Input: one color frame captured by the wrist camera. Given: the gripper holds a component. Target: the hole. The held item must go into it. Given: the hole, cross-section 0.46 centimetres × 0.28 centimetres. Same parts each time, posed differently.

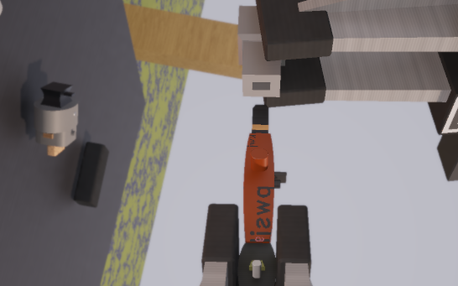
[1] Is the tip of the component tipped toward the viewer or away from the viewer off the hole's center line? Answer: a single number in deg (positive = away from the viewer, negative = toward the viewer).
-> 0
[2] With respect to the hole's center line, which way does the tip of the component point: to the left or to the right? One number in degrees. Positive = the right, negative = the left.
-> 0
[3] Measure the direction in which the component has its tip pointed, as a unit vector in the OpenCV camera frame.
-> [0.01, -0.88, 0.47]
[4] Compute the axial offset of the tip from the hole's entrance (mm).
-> 6.6

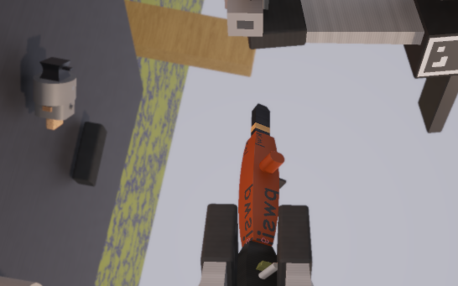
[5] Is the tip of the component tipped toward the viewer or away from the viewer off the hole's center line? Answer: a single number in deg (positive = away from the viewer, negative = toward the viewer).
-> 0
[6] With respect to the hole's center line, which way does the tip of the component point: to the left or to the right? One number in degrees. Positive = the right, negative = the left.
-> 0
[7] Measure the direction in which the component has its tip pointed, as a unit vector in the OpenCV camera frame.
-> [0.02, -0.88, 0.47]
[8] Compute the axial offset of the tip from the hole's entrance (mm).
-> 28.2

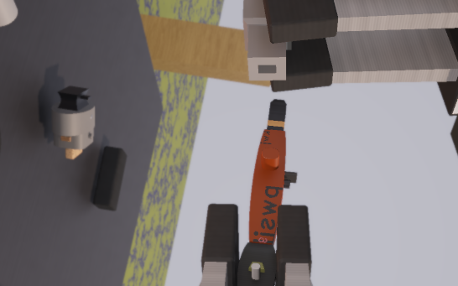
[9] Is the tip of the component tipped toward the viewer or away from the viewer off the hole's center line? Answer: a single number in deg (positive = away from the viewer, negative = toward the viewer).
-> -4
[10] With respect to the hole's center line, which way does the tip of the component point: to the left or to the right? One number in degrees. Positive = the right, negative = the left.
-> +6
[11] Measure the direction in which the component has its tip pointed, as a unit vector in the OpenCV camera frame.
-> [0.11, -0.90, 0.42]
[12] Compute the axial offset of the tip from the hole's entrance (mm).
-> 10.6

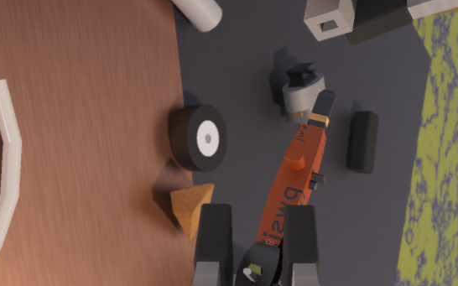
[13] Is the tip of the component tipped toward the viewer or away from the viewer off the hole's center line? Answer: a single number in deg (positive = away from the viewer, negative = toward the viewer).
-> -8
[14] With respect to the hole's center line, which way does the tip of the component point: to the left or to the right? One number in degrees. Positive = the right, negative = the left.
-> +11
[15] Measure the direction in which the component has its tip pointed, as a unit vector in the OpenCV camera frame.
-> [0.36, -0.91, 0.22]
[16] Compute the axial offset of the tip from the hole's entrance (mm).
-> 20.0

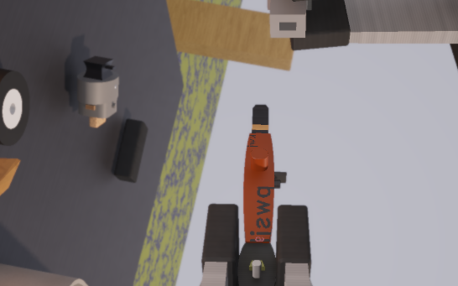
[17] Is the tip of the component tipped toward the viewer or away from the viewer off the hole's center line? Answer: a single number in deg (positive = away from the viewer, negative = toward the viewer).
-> +1
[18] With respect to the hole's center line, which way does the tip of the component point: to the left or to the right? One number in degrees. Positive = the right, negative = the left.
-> -2
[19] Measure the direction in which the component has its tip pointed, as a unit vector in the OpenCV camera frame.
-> [0.01, -0.88, 0.47]
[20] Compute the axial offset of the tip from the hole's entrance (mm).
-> 27.1
